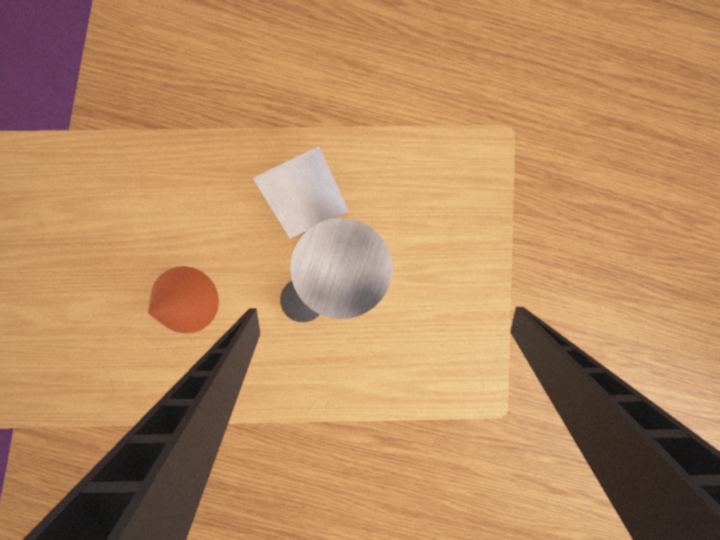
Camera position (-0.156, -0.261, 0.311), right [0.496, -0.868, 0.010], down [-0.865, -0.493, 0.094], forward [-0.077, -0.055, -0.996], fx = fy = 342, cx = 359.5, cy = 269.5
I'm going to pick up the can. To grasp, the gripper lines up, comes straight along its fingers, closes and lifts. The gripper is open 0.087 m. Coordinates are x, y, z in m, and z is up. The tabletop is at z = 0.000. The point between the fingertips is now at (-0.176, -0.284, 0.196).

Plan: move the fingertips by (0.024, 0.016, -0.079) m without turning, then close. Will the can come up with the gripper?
Yes.

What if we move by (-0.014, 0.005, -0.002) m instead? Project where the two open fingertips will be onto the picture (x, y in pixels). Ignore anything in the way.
(228, 346) and (477, 344)

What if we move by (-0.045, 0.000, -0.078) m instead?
(260, 354) and (410, 353)
